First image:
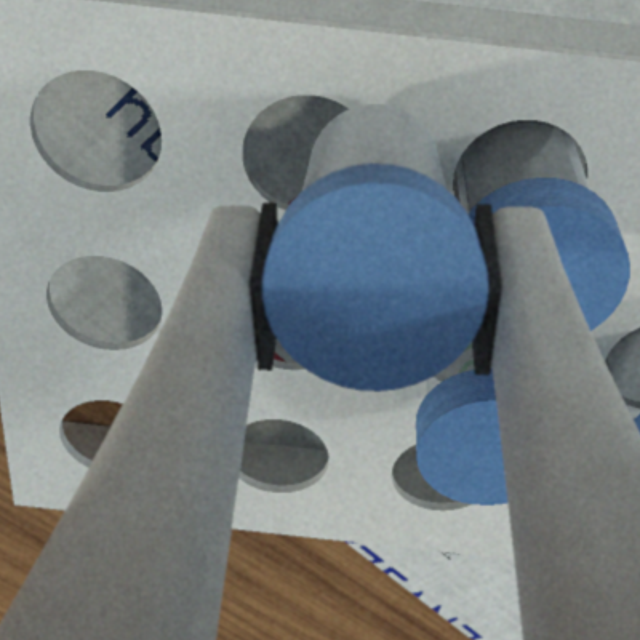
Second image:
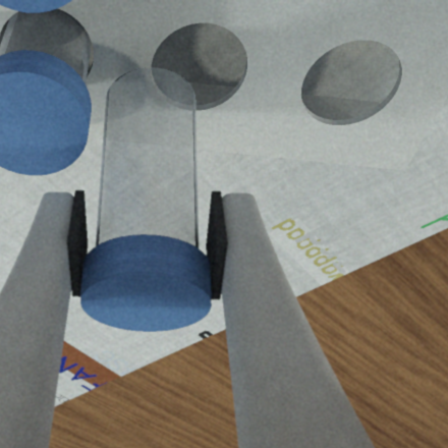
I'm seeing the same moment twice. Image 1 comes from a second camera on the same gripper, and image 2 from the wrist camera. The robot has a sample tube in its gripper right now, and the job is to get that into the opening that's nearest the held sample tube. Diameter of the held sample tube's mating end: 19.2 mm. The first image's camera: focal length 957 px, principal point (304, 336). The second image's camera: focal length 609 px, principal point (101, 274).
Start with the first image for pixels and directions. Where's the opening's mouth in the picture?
(308, 157)
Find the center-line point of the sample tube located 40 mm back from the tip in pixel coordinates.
(374, 260)
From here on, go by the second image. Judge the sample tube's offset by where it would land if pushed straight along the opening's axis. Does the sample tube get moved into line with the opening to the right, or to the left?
right
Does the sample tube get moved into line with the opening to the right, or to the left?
right
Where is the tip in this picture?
(150, 98)
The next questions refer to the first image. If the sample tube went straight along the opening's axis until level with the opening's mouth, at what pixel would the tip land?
(374, 143)
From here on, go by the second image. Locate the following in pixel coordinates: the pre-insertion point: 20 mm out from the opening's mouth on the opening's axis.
(203, 122)
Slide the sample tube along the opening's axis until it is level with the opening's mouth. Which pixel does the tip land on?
(150, 79)
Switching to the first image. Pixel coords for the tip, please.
(374, 167)
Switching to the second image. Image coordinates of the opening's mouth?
(198, 69)
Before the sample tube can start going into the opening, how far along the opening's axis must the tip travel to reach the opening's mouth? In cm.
0.78 cm
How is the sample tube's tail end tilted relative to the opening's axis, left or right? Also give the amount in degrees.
Left, 1.2 deg
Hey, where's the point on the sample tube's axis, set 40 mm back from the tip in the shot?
(146, 260)
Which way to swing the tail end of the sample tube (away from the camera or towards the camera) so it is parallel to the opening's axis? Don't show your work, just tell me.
Towards
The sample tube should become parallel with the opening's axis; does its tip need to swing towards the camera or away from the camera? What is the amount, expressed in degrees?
Away, 13.0 deg
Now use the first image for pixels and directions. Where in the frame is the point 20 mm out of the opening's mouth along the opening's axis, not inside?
(299, 223)
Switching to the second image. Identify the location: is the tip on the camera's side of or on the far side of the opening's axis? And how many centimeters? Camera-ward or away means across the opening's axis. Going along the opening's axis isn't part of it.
Far side, 0.16 cm
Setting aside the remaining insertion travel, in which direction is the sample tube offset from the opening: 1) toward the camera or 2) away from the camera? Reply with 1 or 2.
2
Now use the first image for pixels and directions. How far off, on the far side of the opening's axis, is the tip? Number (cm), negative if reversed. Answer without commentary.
-0.32
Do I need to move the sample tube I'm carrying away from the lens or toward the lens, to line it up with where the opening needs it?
I need to move it away from the lens.
